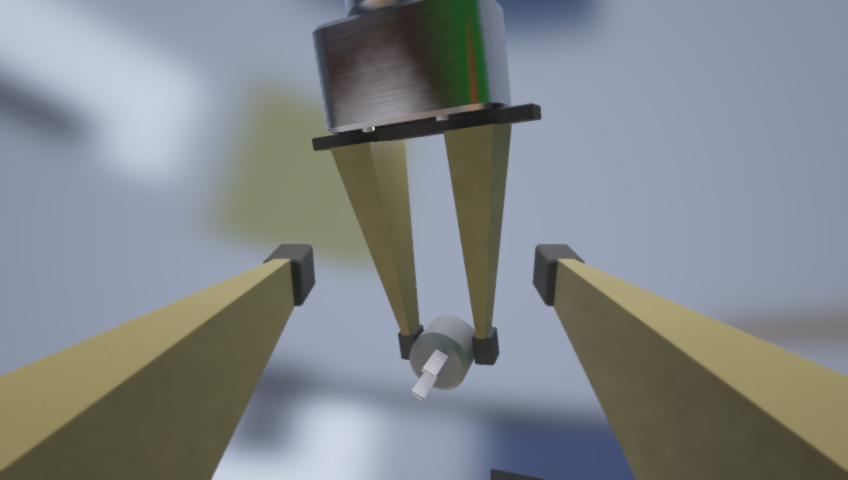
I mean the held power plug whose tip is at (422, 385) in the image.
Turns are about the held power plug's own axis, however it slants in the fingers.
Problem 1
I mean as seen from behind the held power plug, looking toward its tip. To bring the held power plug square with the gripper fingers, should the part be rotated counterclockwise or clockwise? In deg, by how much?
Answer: 31° clockwise
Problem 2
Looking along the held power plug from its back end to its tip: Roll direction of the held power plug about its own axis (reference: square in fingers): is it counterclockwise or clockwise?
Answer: Counterclockwise
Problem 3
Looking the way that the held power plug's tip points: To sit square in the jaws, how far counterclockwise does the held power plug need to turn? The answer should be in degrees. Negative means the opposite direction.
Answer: -31
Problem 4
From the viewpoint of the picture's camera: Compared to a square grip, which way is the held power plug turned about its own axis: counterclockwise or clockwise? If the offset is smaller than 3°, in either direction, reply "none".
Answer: Clockwise
